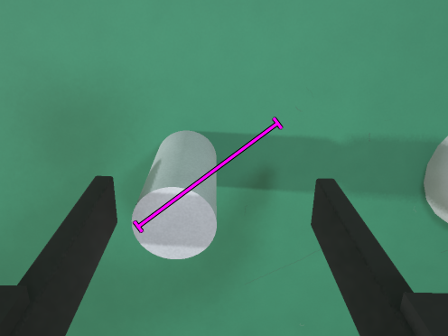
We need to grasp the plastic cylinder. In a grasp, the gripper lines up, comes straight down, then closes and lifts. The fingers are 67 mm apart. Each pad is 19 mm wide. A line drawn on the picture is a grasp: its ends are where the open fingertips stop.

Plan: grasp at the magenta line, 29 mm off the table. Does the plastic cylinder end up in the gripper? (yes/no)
yes
